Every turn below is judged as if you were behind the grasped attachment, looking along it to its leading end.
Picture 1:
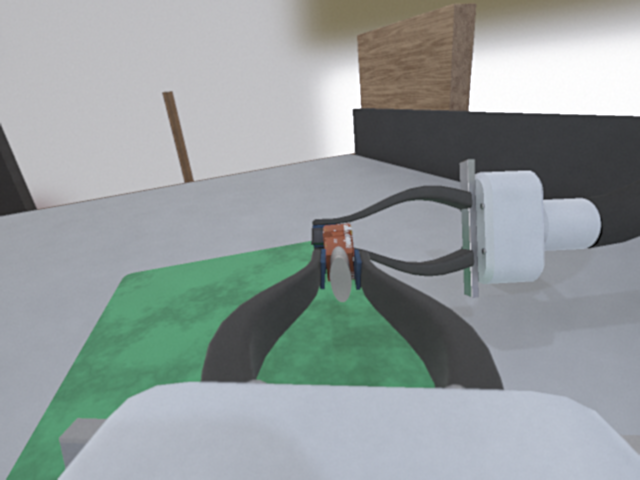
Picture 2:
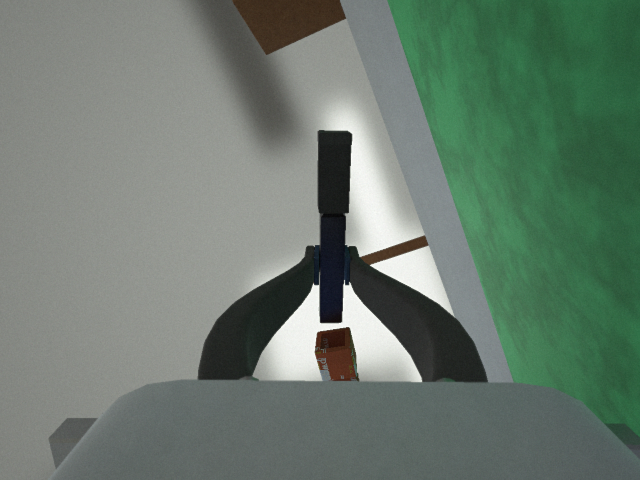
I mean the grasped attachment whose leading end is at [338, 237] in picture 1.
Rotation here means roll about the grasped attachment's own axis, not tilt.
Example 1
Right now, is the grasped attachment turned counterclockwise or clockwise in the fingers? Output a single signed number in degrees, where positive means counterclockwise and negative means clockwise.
+6
